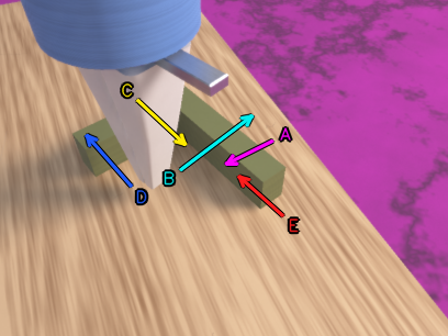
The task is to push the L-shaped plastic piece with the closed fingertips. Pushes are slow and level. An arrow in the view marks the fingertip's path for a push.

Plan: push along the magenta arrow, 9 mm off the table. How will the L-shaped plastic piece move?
It slides, and turns clockwise by about 15° (seen from above).
